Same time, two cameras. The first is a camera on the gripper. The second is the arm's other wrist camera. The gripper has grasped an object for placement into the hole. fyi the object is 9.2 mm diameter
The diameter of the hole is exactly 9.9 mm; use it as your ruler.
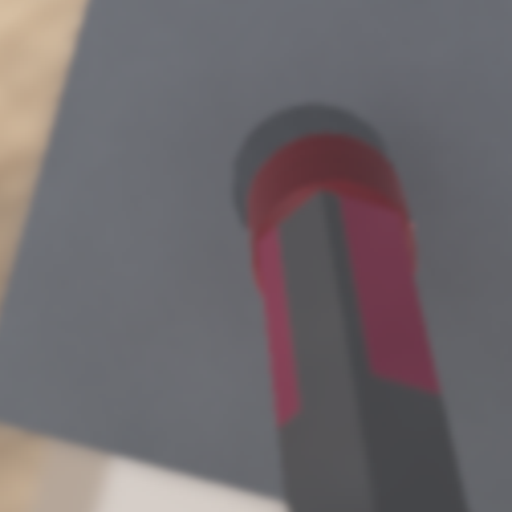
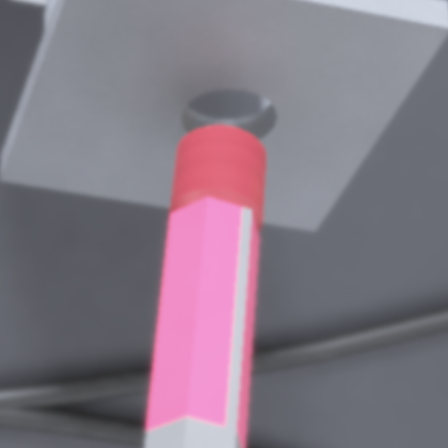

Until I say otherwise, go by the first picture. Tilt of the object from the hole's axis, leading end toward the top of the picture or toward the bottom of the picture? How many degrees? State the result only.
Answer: 5 degrees up

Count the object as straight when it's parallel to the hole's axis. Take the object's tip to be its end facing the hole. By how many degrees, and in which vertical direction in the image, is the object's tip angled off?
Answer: 5° up

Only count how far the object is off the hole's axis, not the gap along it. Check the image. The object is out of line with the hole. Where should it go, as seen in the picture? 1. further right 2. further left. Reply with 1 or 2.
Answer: 2

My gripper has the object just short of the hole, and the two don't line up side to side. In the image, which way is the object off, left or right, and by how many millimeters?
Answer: Right, 0.8 mm

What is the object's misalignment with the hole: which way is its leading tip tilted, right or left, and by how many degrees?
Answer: Left, 5 degrees

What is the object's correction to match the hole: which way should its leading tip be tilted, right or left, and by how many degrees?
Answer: Right, 5 degrees
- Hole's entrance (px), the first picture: x=314, y=184
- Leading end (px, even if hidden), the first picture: x=325, y=202
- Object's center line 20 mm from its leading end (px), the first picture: x=348, y=336
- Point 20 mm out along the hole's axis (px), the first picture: x=301, y=281
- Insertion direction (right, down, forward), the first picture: [0.00, -0.13, 0.99]
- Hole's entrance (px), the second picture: x=228, y=118
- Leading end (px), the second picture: x=222, y=148
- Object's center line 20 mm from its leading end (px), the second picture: x=207, y=309
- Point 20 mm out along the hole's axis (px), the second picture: x=233, y=285
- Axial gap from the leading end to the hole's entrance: 3.8 mm
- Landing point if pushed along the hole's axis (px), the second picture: x=221, y=118
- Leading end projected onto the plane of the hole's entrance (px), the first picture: x=327, y=185
